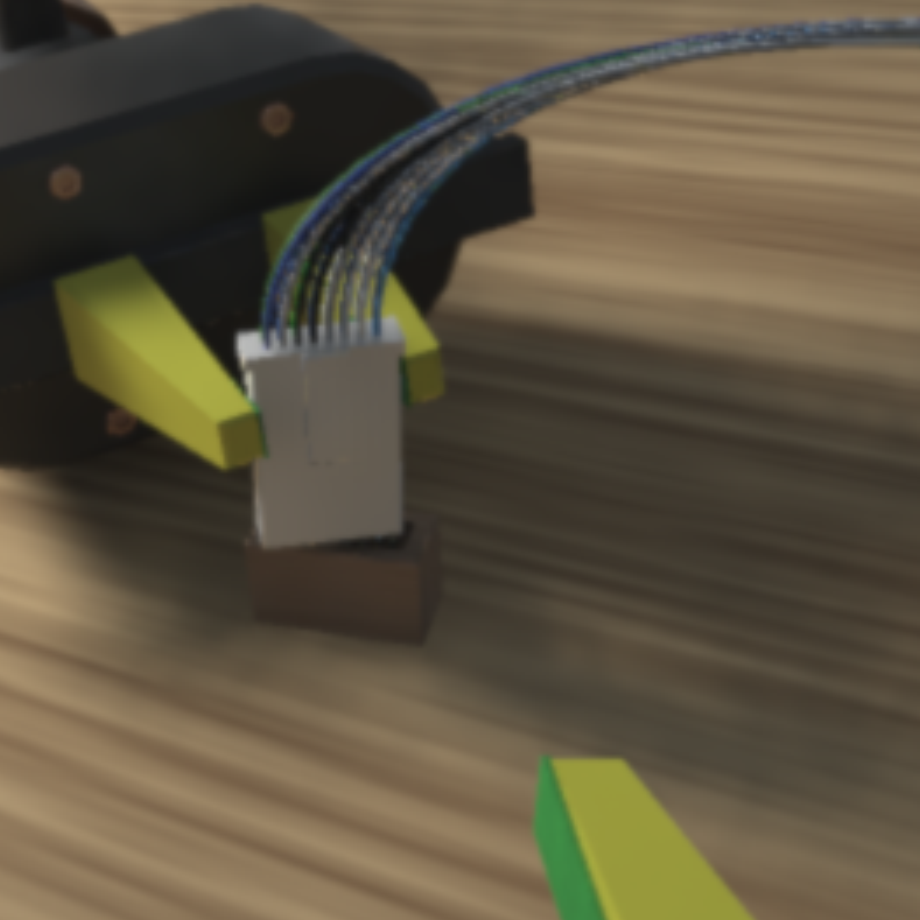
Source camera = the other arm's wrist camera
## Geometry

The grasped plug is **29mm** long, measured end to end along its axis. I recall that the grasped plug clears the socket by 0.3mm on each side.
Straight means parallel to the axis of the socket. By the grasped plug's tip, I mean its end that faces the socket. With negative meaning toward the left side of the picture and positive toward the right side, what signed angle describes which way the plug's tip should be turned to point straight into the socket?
+2°
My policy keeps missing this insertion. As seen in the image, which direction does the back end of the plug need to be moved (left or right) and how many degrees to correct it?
Left, 2 degrees
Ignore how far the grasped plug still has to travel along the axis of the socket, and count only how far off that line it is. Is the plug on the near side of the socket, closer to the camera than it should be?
Yes
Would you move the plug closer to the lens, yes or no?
No
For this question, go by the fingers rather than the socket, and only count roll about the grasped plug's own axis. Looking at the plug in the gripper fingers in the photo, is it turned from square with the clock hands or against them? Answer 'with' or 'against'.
with
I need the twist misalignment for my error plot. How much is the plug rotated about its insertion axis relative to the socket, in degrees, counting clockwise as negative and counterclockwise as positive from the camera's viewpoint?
27°
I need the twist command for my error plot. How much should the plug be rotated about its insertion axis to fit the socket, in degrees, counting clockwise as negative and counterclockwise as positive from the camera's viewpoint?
-27°
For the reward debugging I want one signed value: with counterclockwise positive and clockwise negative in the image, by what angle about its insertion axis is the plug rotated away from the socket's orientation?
27°
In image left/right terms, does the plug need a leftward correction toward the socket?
No
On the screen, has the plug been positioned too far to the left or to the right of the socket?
It has been positioned too far to the left.
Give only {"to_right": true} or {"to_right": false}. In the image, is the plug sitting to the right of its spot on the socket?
{"to_right": false}
